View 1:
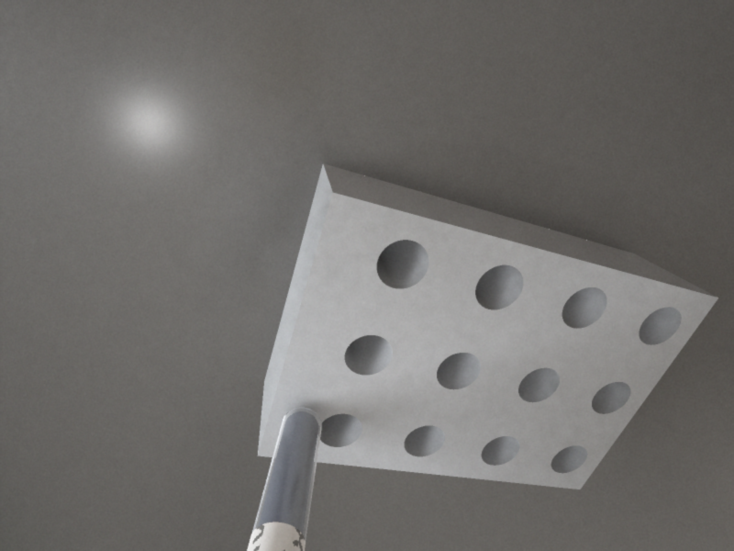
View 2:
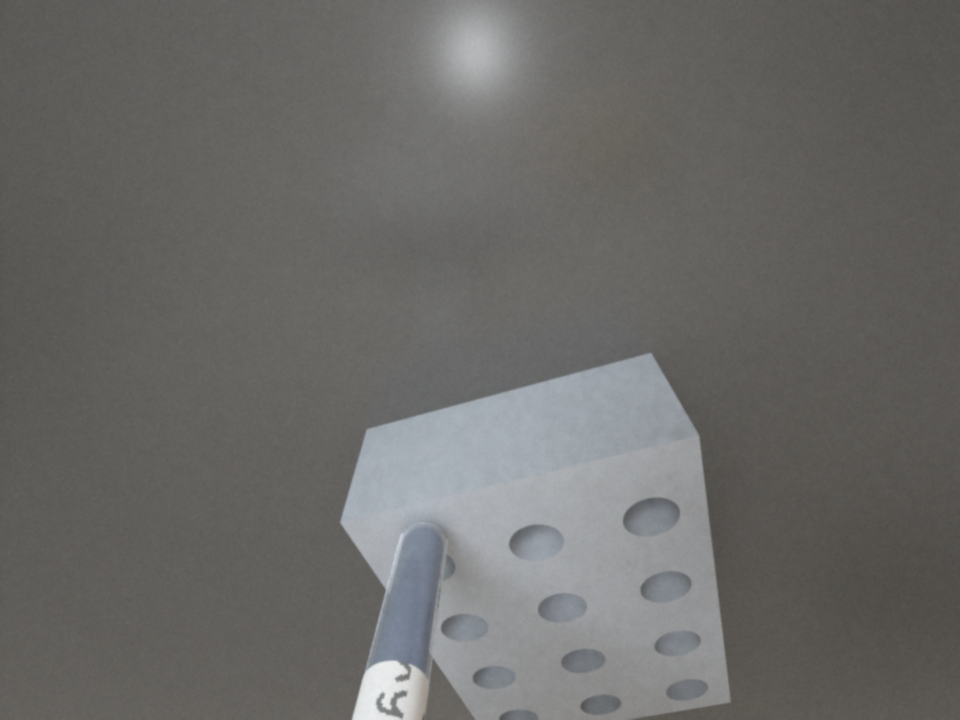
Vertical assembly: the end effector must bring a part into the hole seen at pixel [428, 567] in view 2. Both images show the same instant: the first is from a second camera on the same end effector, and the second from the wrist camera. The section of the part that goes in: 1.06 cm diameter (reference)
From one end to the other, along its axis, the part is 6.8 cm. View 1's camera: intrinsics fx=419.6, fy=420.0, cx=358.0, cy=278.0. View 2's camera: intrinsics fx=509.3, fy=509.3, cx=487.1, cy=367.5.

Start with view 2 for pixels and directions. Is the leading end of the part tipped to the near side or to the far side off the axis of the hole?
far side

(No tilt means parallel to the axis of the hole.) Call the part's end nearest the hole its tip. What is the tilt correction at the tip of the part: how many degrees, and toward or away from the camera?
9° toward the camera

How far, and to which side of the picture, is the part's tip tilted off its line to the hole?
4° to the right

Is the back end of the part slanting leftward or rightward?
It slants leftward.

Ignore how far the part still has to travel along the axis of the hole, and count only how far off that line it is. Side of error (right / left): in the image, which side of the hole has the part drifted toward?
Left

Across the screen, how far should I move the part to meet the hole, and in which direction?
1.7 mm to the right

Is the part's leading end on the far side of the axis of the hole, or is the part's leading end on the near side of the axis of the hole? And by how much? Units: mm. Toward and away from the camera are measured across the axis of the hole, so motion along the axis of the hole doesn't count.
12.3 mm to the near side

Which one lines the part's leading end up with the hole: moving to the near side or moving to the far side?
far side
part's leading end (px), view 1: (302, 421)
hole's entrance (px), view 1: (340, 430)
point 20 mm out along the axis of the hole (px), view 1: (348, 493)
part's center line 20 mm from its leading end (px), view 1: (290, 483)
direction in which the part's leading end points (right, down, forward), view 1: [0.02, -0.38, 0.92]
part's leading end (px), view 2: (424, 539)
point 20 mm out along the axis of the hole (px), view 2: (421, 651)
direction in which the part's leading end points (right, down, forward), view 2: [0.02, -0.38, 0.92]
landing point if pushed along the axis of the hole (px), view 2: (425, 531)
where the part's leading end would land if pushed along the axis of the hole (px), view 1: (302, 415)

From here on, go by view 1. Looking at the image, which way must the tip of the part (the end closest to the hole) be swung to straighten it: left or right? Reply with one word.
left
